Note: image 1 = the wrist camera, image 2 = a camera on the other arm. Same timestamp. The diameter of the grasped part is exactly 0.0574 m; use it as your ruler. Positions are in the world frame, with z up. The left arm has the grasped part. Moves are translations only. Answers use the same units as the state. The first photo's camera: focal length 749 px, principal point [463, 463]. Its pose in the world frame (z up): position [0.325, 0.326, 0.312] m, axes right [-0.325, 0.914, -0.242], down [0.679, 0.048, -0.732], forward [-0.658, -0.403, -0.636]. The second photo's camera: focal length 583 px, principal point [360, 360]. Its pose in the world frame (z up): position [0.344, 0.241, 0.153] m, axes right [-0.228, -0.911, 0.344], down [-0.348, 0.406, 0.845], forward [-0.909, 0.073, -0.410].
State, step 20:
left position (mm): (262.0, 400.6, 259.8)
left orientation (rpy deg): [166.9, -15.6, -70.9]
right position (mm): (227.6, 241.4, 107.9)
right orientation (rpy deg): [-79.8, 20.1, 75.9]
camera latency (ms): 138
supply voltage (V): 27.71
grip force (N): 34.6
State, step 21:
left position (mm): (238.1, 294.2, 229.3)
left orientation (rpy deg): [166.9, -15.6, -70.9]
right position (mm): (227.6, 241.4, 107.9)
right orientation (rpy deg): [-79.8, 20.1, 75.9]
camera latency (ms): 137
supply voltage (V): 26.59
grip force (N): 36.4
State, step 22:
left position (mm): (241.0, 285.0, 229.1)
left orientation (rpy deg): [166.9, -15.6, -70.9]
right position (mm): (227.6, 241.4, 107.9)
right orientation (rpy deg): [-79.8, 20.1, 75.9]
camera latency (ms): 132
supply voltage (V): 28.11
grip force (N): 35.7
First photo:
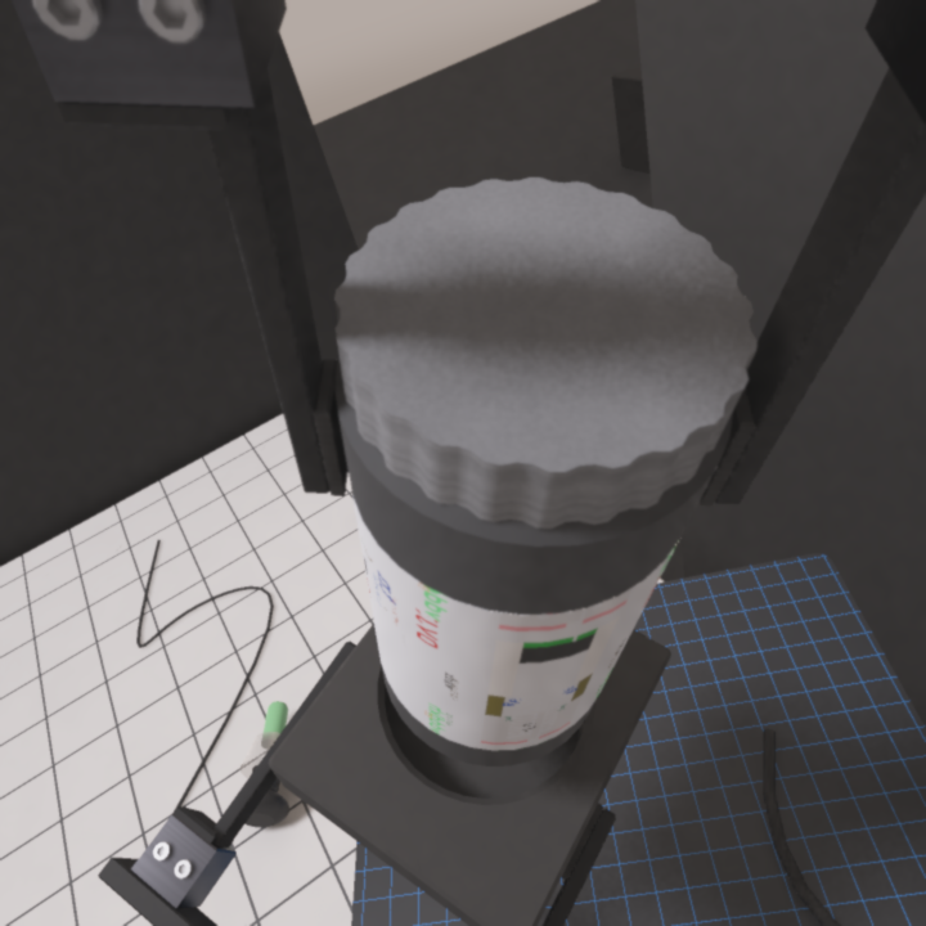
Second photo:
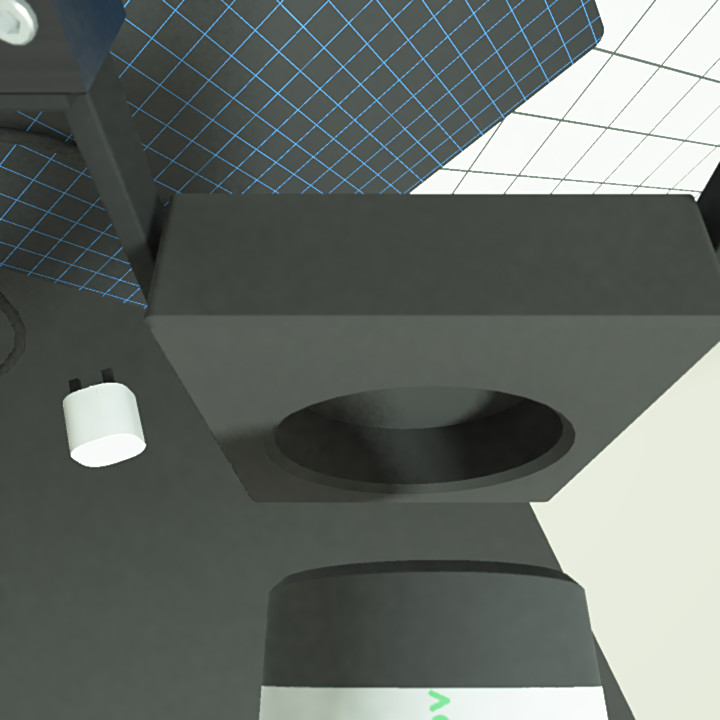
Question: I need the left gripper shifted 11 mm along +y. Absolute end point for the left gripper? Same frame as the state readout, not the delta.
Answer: (241.0, 296.0, 229.1)
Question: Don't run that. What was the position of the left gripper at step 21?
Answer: (238.1, 294.2, 229.3)
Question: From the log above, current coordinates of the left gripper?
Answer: (241.0, 285.0, 229.1)
